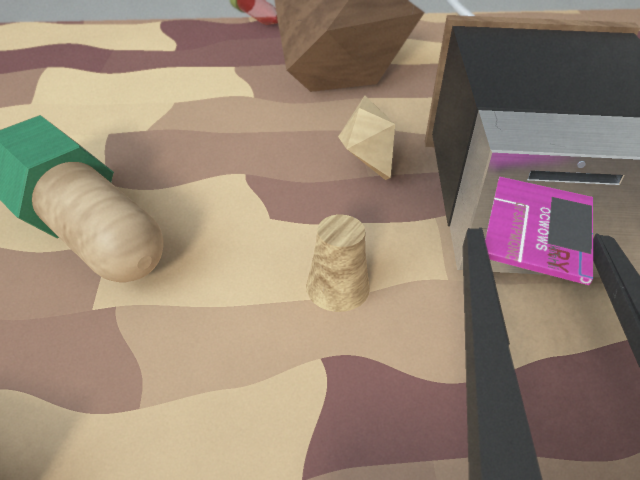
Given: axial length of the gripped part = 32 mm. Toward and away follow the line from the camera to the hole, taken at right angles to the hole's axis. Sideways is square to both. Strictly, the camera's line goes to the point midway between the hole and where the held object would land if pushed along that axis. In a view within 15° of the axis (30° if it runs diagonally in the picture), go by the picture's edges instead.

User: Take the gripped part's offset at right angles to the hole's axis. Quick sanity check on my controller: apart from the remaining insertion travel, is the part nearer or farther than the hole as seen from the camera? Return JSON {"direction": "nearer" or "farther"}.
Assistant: {"direction": "nearer"}

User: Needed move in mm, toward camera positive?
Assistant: -5.4 mm

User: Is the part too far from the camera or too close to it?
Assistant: Too close to the camera, by 5.4 mm.

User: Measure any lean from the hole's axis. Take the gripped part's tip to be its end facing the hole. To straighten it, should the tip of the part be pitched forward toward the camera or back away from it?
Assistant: The tip should be pitched forward toward the camera.

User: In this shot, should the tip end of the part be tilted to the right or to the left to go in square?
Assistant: It should be tilted to the left.

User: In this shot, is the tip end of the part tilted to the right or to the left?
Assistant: It's tilted to the right.

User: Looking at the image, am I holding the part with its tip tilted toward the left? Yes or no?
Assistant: No

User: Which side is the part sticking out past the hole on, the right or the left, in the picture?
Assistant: left
